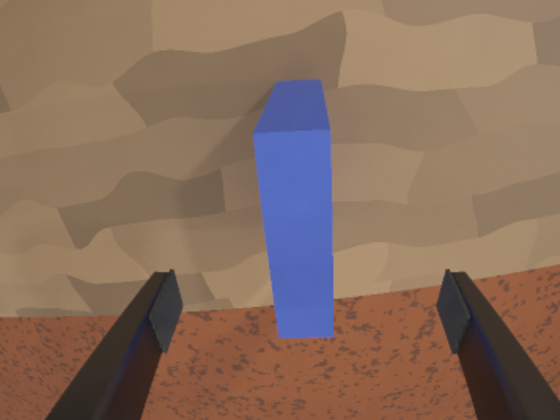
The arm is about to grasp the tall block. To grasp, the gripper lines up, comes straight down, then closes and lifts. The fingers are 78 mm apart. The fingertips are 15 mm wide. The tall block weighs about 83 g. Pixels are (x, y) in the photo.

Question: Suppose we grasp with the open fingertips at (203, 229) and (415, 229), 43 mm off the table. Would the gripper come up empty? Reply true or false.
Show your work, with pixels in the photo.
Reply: Way in: clear.
The fingers overlap it by 30 mm from their tips.
Width at the pads: 18 mm
Once gripped, the pads press on it head-on.
Weight: about 83 g
Center of mass: (302, 194), 11 mm horizontally from the middle of where it's gripped
The pads can hold that.
Answer: false
